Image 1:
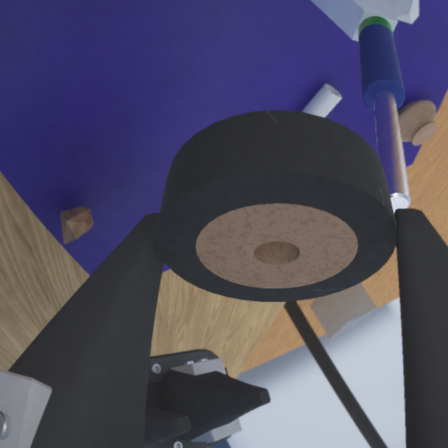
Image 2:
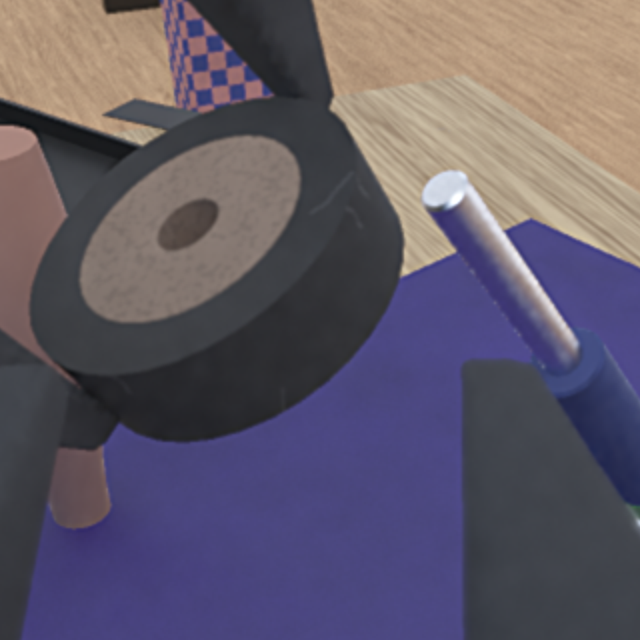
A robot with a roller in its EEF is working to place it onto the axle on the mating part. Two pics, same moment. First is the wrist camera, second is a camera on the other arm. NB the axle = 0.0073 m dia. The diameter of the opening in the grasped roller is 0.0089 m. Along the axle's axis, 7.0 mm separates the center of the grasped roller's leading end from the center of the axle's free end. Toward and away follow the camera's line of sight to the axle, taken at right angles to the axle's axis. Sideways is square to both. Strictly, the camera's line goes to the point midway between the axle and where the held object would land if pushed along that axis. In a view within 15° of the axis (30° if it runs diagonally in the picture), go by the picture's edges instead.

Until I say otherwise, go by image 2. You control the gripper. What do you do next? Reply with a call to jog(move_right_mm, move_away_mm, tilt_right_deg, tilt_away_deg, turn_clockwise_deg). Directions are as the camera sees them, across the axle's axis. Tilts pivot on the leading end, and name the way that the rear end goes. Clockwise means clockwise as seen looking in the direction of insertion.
jog(30.0, -0.1, -6, -1, 0)
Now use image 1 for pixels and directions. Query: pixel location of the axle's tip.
[396, 204]
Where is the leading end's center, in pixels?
[276, 193]
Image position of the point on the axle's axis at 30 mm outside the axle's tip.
[406, 317]
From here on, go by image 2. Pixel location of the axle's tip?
[442, 188]
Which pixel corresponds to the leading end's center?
[248, 301]
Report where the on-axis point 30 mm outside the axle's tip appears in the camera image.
[324, 23]
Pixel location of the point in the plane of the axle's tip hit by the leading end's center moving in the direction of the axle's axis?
[278, 329]
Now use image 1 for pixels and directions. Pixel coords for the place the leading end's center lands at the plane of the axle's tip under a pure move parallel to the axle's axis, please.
[279, 169]
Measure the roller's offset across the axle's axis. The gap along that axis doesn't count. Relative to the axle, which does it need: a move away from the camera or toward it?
away
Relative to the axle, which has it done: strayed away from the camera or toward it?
toward
